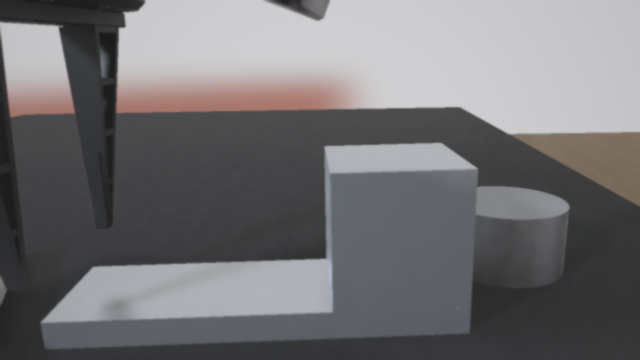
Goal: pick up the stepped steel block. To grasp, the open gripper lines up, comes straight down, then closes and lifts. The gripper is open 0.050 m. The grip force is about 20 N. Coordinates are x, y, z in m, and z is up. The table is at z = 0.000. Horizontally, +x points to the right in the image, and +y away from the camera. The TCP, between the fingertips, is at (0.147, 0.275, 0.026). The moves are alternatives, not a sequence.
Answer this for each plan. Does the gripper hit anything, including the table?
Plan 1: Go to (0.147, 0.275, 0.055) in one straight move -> No.
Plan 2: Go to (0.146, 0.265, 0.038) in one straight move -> No.
